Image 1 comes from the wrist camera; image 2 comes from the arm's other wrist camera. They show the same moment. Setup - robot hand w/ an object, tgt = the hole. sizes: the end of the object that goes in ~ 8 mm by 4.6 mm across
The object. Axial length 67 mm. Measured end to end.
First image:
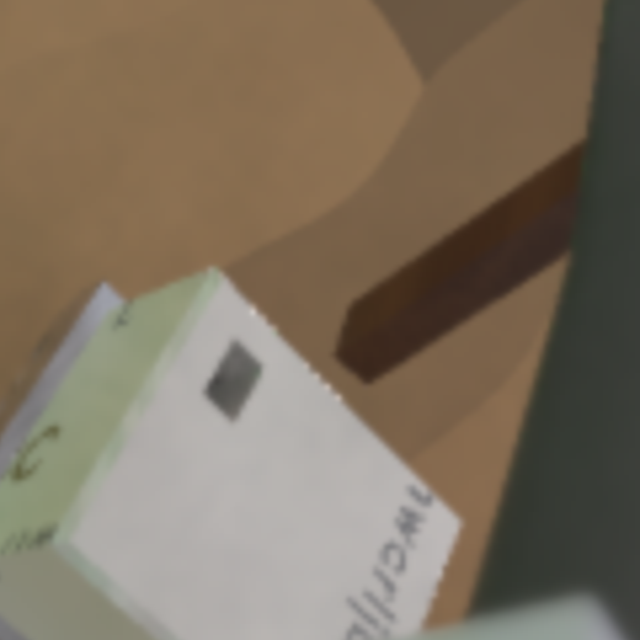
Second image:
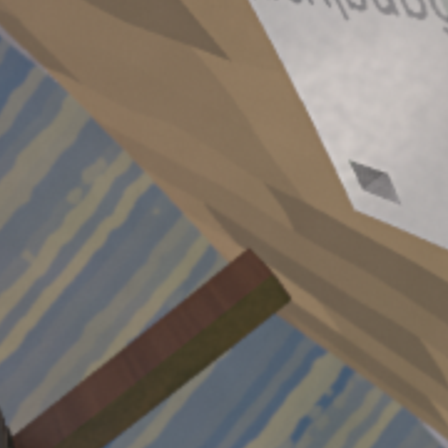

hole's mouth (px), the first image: (234, 380)
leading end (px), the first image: (357, 345)
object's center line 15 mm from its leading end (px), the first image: (467, 270)
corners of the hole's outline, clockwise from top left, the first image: (234, 337), (264, 367), (234, 424), (203, 393)
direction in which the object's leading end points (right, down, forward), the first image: [-0.73, 0.56, 0.38]
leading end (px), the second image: (271, 272)
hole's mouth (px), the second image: (374, 182)
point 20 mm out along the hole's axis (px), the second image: (259, 275)
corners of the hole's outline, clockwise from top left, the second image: (348, 159), (388, 173), (402, 205), (362, 190)
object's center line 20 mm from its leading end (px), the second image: (143, 374)
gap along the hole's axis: 0.0188 m
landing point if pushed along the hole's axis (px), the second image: (380, 183)
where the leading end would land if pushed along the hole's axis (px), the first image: (230, 387)
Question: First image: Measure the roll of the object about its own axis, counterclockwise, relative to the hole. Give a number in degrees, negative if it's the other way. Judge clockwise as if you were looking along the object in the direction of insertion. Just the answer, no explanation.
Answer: 0.7
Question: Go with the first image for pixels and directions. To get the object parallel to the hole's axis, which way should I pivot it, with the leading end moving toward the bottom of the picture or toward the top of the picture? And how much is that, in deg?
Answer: 12.2 deg up
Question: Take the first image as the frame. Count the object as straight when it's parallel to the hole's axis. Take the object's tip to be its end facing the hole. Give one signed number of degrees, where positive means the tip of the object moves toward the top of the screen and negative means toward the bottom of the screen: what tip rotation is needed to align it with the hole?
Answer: 12.2
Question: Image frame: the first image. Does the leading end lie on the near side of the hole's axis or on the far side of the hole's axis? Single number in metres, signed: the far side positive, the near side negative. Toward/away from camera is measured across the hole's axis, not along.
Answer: -0.0009
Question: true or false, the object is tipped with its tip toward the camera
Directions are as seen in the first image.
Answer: true
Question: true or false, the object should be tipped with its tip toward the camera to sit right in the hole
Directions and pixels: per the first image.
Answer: false
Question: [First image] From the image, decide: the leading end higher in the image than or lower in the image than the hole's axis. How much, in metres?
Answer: 0.0006 m lower
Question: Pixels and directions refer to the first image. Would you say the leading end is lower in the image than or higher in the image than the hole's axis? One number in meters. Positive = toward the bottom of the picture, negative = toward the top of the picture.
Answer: 0.0006
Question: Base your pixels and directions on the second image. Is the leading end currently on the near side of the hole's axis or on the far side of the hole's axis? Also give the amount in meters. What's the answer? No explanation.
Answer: 0.0009 m to the near side
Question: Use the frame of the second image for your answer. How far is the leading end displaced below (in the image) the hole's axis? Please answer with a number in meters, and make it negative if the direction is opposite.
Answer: 0.0006
